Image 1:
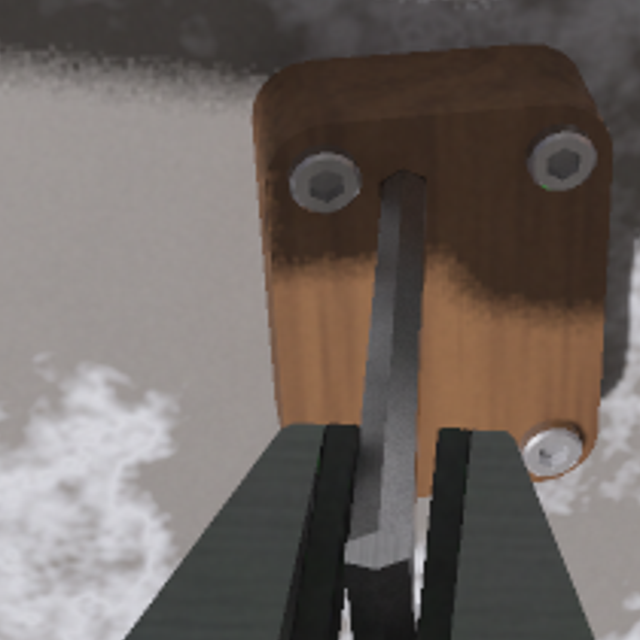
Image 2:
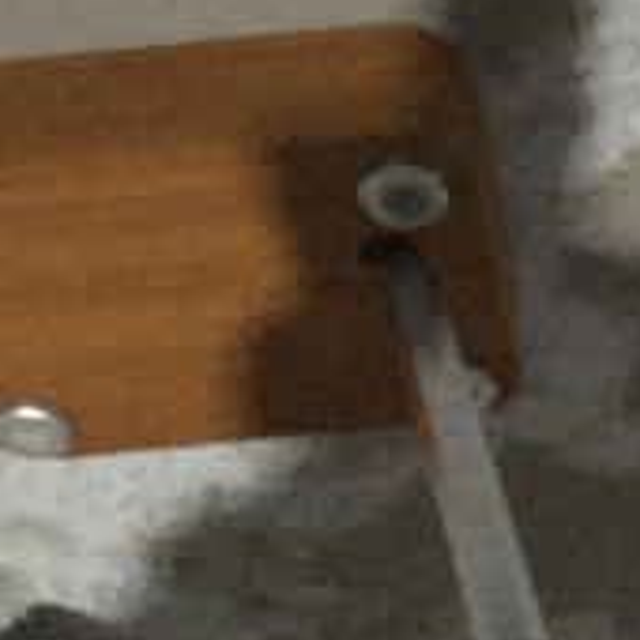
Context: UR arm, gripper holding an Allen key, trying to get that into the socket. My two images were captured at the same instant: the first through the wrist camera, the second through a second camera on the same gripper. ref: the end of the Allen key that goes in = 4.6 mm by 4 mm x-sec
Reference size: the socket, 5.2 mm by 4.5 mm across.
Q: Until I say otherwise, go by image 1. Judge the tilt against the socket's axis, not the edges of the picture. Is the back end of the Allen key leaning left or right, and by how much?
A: Left, 7.0°

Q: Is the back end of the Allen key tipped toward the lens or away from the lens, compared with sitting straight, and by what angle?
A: Toward the lens, 14.6°

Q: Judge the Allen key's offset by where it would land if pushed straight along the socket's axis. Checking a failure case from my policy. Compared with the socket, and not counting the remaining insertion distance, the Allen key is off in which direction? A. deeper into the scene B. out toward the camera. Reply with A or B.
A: B

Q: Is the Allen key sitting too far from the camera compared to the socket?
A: No
